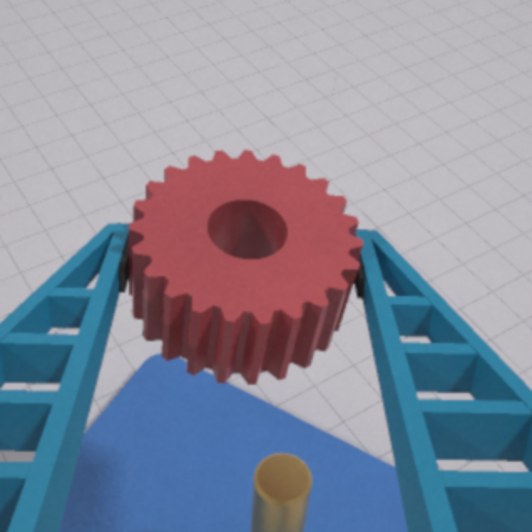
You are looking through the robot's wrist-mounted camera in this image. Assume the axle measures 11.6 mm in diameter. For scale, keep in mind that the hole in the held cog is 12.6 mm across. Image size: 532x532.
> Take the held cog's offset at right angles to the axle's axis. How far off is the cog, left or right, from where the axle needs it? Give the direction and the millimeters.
11 mm left

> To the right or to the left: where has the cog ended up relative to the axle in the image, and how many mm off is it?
To the left, 11 mm

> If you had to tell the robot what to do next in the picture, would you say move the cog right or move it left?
I'd say move it right.

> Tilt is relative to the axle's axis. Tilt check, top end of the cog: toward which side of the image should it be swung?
Left

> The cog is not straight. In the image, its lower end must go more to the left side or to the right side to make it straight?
right

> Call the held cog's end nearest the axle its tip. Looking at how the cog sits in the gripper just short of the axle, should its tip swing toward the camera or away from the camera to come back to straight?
Its tip should swing 1.8° toward the camera.

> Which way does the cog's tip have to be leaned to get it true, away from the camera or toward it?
Toward

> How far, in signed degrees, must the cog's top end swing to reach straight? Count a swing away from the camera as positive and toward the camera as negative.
+1.8°

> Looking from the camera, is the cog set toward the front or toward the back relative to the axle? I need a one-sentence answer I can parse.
It is set toward the back.
